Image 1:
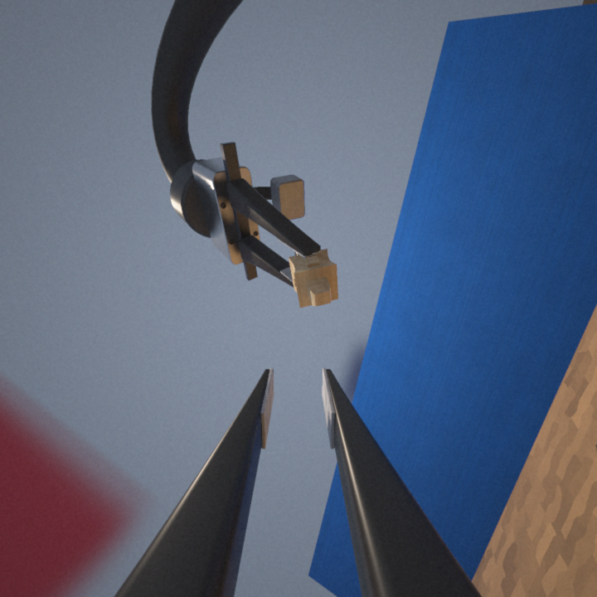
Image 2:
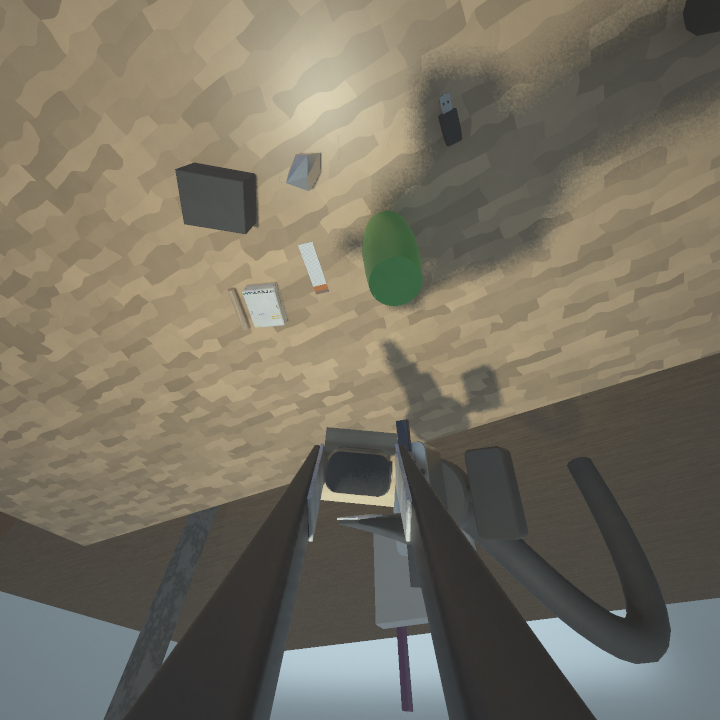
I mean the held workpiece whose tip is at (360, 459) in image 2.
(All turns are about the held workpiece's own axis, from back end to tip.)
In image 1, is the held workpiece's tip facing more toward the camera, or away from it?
Toward
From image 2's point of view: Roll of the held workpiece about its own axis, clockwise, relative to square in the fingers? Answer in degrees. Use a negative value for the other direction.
5
